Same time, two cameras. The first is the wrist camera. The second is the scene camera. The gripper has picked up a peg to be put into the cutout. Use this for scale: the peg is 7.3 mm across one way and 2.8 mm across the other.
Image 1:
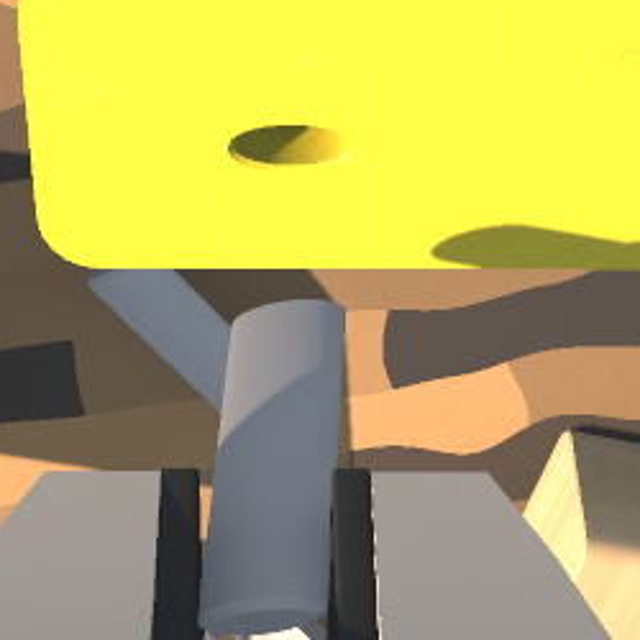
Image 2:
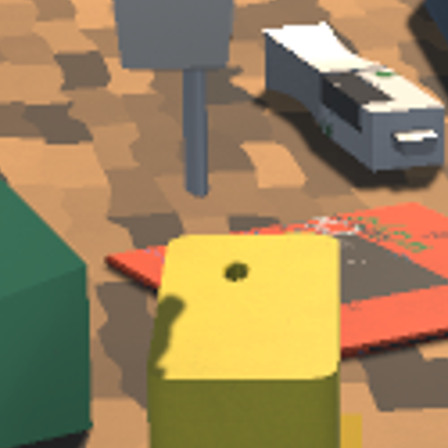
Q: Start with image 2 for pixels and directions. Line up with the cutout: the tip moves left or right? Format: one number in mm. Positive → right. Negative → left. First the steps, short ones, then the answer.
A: Tip at [197, 192], cutout at [235, 271]
Gap along the axis ≈ 10.8 mm
Pushed straight in, it lands at [198, 271]
Its miss has a component of 36.9 px left
Scale that way ≈ 7.56 px/mm
Offset = 36.9 / 7.56 = 4.9 mm
=> 4.9
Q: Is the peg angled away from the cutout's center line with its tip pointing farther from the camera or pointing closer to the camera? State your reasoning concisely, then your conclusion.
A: If it were straight, the peg would be seen about 74° from end-on
It's seen about 78° from end-on
Its tail end leans 78 - 74 = 4° farther from the camera, so its tip points closer to the camera
=> Closer
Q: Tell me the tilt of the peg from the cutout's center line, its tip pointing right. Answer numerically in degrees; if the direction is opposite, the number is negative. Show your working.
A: Tip at [197, 192]
10 mm back along its center line: [195, 117]
If it were straight, that would be at [195, 118]
The difference has a component of 0.0 px left
At about 7.64 px/mm, that's 0.0 / 7.64 = 0.0 mm
Its tail end leans asin(0.0 / 10) = 0° that way
=> 0
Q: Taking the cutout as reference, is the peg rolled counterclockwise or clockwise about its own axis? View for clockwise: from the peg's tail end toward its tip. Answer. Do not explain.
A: Counterclockwise
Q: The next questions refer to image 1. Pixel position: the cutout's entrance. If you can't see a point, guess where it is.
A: [291, 148]
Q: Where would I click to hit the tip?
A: [289, 314]
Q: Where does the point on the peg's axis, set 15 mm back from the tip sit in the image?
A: [274, 479]
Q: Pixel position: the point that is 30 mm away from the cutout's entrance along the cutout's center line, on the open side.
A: [295, 467]
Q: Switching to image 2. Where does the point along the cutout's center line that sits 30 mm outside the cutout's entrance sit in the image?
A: [231, 49]
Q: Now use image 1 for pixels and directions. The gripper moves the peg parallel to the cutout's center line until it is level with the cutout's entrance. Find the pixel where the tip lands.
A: [288, 210]
